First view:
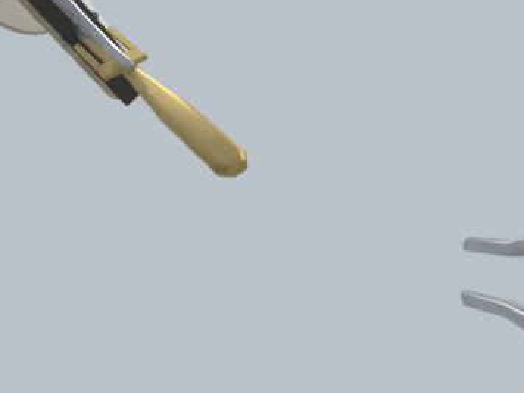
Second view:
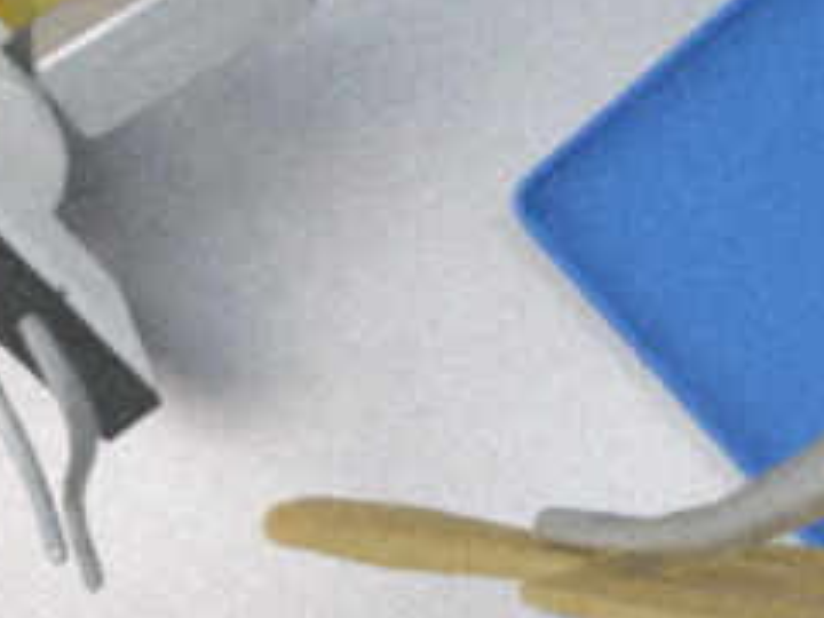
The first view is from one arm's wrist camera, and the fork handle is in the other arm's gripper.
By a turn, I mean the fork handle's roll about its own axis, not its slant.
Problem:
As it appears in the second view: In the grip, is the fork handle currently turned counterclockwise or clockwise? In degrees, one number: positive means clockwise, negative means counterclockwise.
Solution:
-15
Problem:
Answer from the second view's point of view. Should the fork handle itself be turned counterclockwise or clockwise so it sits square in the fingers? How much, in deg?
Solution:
clockwise, 15 degrees
